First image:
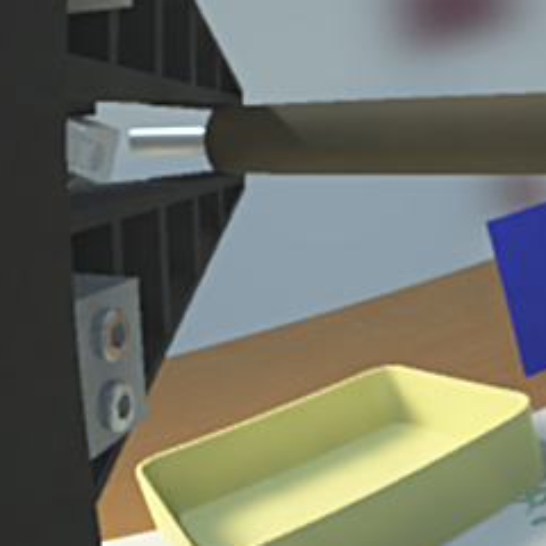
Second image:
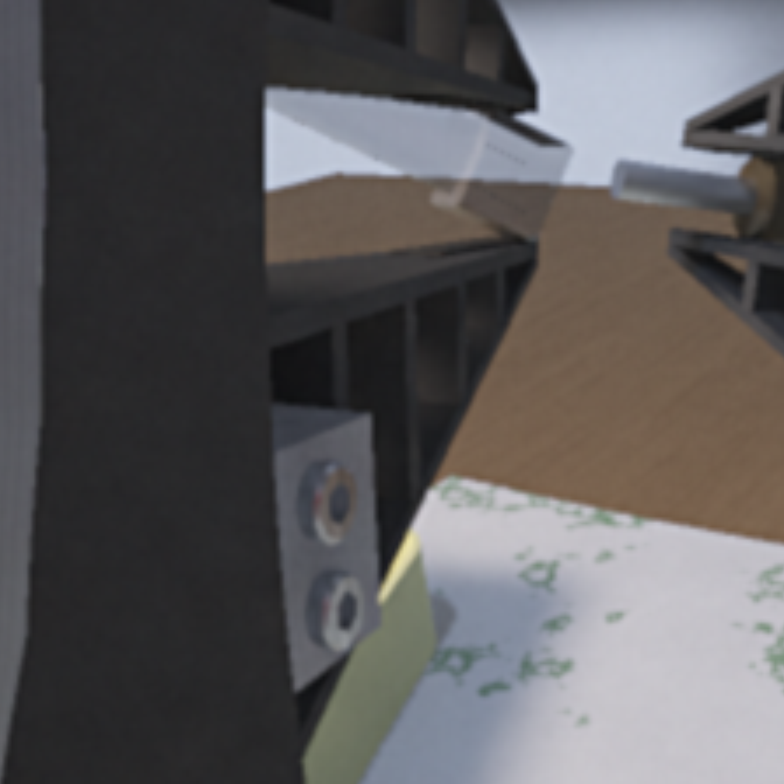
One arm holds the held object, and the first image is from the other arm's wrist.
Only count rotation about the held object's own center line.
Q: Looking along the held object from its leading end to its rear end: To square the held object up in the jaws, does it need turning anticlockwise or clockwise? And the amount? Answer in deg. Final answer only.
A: 0°
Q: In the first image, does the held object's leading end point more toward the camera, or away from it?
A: toward
